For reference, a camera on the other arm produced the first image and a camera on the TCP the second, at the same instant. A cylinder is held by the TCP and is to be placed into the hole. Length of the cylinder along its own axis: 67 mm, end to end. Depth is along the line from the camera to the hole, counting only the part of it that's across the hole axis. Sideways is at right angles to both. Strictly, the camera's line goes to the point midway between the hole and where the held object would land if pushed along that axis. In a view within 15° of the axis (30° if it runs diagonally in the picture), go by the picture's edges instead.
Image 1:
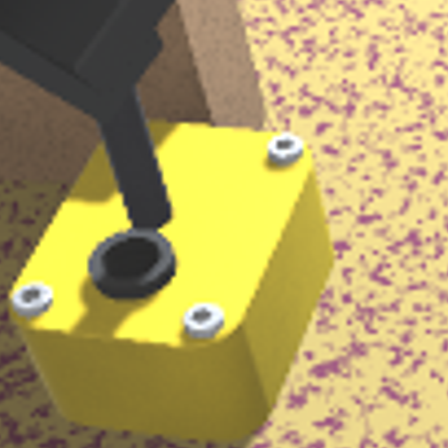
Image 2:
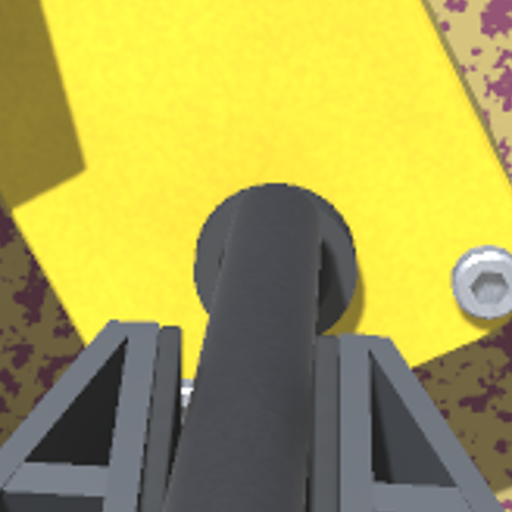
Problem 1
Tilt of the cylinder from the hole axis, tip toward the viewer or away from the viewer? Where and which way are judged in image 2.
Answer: Away
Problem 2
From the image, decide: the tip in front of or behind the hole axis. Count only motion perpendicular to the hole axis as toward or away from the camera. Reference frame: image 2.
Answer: In front
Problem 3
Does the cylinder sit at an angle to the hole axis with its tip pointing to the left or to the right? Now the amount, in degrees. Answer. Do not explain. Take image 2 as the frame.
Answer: Right, 3°
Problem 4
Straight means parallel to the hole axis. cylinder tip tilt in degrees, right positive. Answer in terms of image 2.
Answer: 3
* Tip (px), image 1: (151, 217)
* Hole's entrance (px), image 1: (130, 257)
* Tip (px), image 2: (276, 227)
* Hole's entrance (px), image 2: (275, 273)
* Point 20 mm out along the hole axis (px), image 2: (272, 394)
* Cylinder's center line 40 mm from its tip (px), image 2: (237, 487)
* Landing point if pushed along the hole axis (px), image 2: (276, 206)
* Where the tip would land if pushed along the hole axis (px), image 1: (158, 236)
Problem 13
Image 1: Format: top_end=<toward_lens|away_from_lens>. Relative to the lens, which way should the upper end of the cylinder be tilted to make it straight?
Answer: top_end=toward_lens
